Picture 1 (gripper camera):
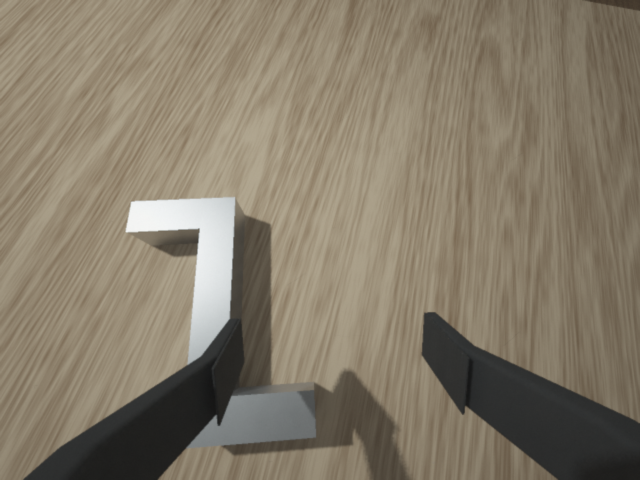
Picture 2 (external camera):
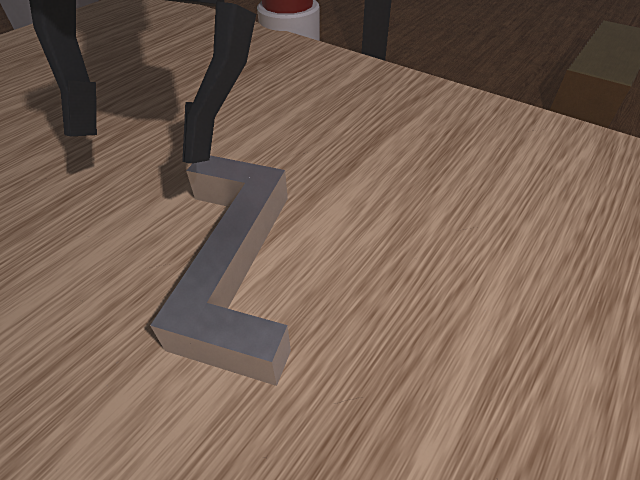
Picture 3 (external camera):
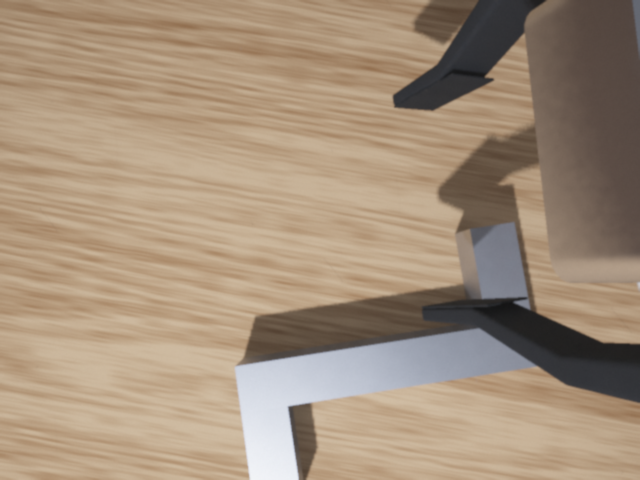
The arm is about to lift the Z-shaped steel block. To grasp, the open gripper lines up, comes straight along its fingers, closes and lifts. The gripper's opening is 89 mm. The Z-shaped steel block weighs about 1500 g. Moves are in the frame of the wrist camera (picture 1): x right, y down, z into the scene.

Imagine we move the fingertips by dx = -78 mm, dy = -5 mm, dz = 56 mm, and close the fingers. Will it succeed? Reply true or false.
true
